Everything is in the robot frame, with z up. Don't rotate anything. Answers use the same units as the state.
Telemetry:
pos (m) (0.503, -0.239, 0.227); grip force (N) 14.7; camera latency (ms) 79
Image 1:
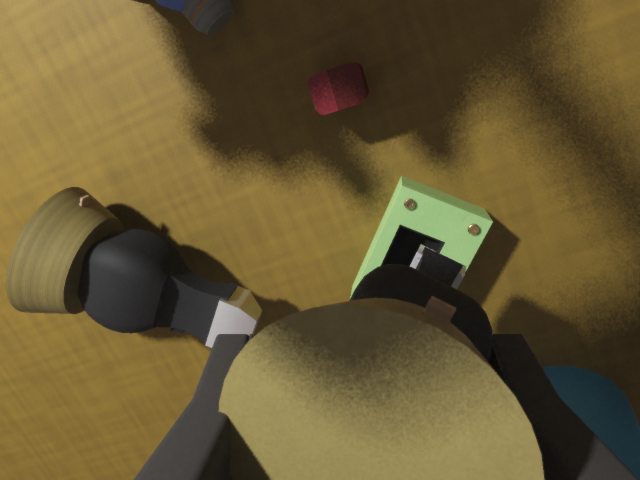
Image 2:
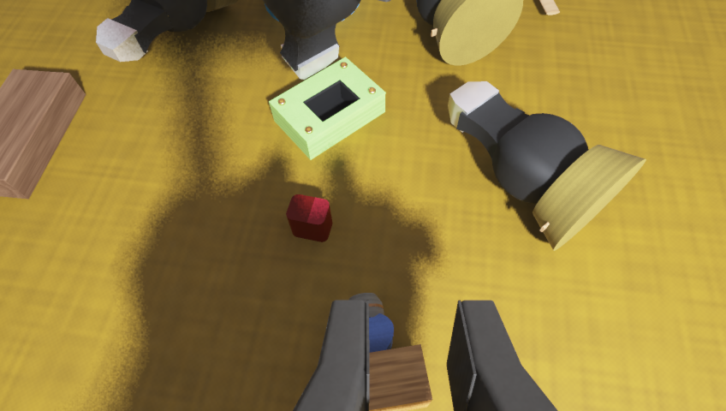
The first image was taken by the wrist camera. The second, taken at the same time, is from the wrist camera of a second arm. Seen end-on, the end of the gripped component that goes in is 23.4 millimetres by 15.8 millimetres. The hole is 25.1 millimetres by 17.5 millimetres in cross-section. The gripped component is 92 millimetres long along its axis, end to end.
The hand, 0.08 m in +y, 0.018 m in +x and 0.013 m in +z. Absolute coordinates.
(0.521, -0.159, 0.240)
